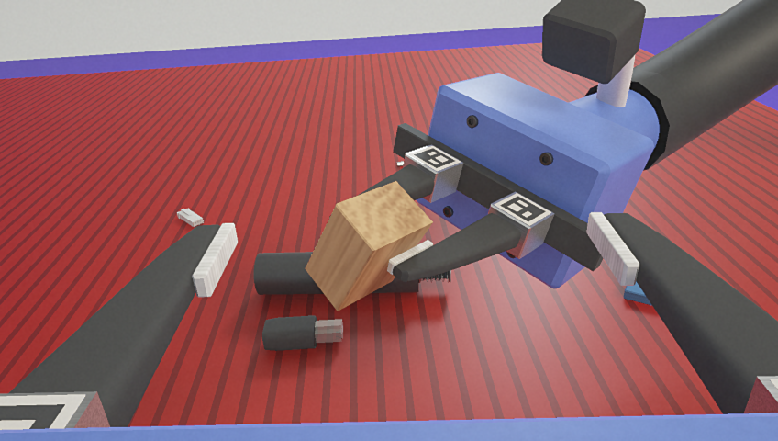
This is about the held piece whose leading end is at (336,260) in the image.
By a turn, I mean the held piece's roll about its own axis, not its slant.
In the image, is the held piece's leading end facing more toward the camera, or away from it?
Toward
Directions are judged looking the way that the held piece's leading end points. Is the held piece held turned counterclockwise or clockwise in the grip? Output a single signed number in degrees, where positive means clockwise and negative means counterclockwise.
-18.3
